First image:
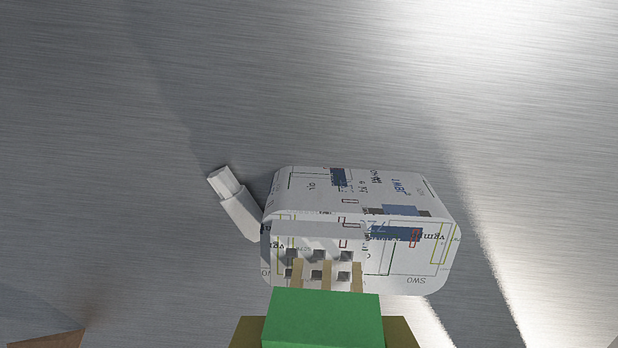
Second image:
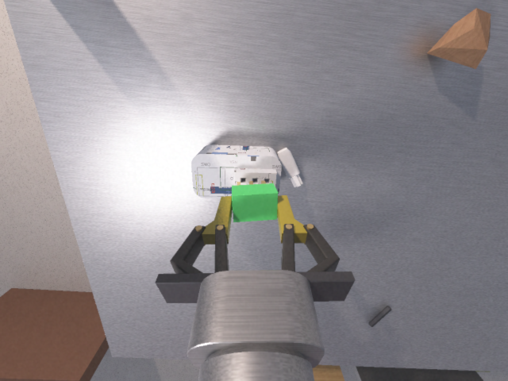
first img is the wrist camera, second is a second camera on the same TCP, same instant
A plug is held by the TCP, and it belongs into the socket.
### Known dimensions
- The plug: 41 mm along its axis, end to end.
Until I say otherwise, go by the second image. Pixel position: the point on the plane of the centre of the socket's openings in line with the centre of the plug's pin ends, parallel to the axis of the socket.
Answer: (250, 186)
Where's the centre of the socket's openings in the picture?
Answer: (254, 186)
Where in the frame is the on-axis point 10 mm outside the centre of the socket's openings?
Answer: (255, 190)
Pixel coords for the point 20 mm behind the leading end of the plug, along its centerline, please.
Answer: (252, 197)
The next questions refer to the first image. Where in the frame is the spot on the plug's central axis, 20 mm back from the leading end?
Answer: (324, 313)
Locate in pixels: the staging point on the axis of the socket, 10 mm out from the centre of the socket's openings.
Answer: (317, 282)
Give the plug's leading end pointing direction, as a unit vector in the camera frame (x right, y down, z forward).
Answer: [0.10, -0.46, 0.88]
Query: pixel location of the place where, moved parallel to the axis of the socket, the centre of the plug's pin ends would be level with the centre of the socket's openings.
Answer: (326, 265)
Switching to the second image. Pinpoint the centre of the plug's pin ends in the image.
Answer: (250, 188)
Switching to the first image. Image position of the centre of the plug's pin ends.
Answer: (327, 273)
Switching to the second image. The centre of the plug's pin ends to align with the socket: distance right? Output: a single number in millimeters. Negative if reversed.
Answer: +4
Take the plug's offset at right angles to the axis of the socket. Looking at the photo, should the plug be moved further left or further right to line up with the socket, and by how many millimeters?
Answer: Further right, 4 mm
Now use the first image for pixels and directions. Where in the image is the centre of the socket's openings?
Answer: (317, 265)
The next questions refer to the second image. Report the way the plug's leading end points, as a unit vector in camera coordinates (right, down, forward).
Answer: [-0.10, -0.40, 0.91]
